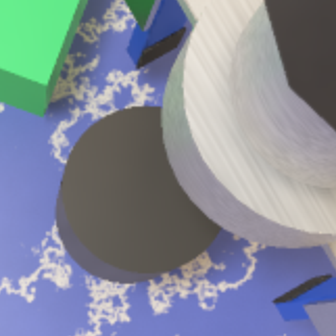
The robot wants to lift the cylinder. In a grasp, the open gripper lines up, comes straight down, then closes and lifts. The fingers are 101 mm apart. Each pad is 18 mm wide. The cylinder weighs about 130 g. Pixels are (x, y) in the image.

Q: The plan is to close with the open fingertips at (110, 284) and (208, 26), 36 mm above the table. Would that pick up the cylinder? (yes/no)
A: yes
